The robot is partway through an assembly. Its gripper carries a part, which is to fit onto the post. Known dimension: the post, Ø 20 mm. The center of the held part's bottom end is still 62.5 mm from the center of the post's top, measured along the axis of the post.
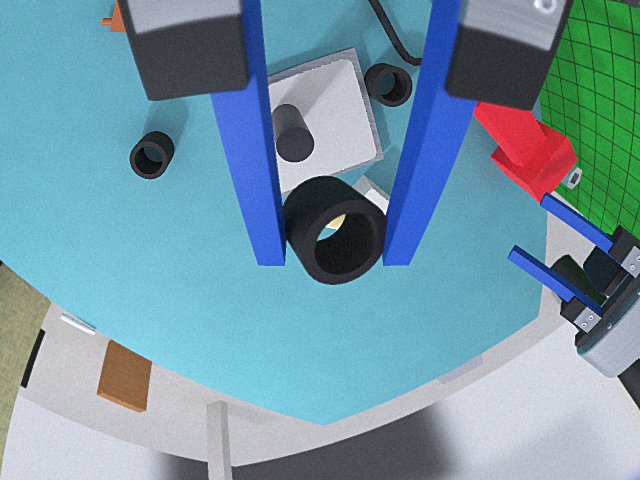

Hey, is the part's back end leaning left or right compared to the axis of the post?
right

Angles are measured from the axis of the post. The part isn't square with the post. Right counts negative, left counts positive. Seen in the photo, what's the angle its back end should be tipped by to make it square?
13°

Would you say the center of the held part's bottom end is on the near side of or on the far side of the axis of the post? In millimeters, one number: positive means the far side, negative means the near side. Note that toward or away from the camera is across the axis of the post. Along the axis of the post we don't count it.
2.1

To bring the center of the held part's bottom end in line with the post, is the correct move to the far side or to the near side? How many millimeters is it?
2.1 mm to the near side

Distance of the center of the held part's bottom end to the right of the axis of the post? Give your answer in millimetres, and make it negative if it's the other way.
0.2
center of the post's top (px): (295, 145)
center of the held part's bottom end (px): (319, 214)
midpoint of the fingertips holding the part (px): (333, 252)
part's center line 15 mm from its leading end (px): (338, 234)
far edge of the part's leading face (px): (330, 244)
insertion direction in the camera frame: [-0.19, -0.62, 0.76]
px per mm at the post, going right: 1.9
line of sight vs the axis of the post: 22°
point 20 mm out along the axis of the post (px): (300, 160)
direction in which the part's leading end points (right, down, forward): [-0.38, -0.48, 0.79]
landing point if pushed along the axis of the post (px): (296, 148)
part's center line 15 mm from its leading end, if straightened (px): (328, 241)
